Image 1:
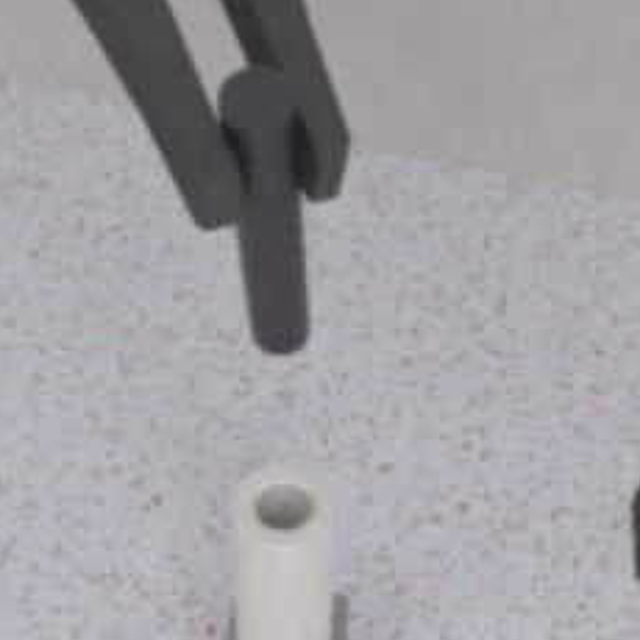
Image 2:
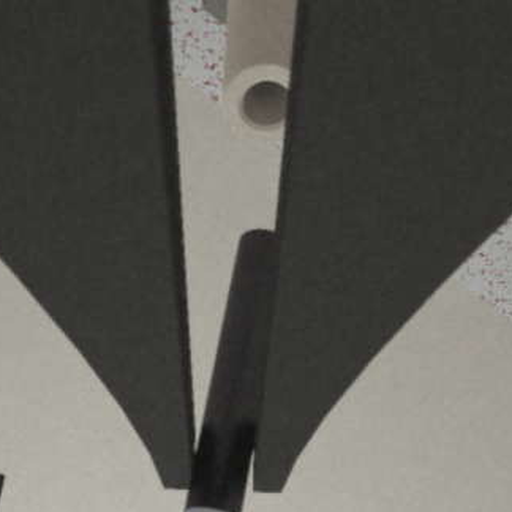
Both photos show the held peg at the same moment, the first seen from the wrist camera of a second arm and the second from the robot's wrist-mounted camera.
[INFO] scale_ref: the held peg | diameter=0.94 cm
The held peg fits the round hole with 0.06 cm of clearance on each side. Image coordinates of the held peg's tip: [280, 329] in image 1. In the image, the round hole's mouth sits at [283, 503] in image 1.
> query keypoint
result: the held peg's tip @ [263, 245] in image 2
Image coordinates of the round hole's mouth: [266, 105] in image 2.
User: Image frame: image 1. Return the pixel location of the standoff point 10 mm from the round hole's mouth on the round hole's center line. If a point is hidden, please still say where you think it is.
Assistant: [283, 469]
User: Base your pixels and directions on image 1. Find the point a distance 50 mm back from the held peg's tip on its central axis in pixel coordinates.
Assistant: [258, 123]
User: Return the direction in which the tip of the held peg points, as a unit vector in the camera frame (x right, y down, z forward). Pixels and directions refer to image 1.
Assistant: [0.04, 0.36, 0.93]
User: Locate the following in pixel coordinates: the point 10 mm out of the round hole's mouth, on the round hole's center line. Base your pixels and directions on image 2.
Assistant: [266, 134]
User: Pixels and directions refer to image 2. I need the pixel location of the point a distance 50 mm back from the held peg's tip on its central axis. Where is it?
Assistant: [216, 492]
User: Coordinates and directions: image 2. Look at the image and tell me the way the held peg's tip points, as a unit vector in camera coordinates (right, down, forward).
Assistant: [0.17, -0.90, 0.39]
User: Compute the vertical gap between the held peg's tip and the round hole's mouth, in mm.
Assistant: 44.8 mm
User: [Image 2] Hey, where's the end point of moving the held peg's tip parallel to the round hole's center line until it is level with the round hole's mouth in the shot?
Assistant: [265, 103]
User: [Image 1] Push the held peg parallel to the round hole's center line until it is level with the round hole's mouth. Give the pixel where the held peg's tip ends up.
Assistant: [281, 502]
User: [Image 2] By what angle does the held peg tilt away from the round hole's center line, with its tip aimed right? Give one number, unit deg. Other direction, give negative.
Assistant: 8
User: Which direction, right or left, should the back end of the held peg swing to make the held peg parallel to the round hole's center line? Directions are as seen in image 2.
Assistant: right
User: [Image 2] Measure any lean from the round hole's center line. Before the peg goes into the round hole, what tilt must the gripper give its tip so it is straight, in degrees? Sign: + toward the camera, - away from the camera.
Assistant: -12°
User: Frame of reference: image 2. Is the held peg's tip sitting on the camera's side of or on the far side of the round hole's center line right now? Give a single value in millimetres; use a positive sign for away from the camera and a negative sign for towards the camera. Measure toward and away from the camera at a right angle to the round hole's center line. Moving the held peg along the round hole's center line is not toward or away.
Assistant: -0.5
